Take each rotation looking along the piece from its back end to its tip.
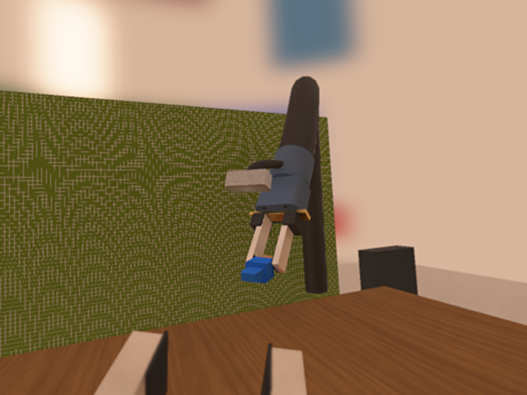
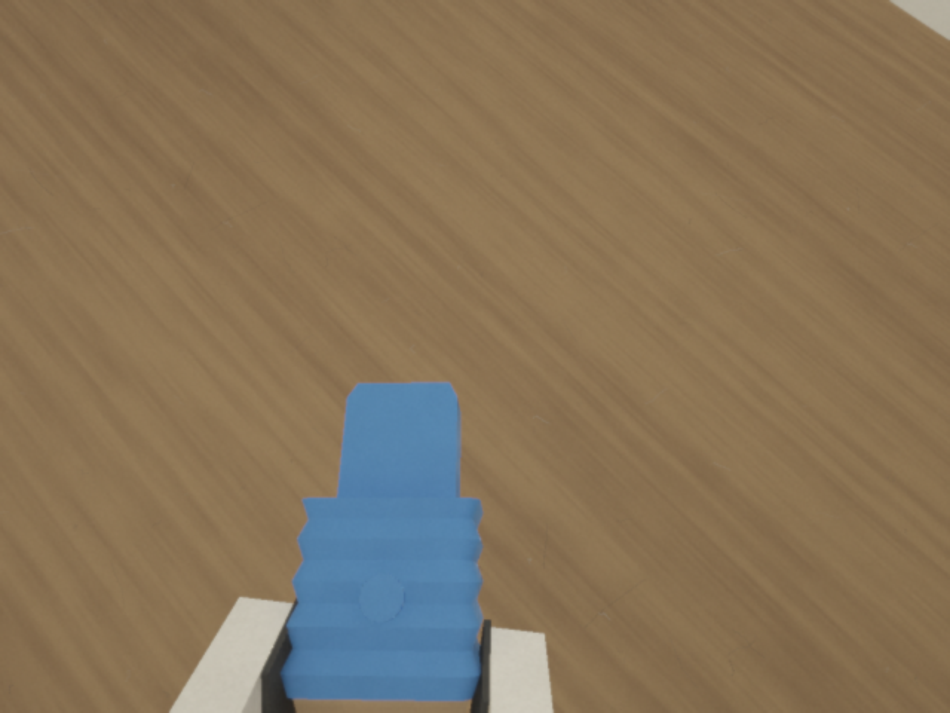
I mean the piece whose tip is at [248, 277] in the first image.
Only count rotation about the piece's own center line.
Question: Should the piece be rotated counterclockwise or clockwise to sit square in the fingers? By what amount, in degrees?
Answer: clockwise, 5°
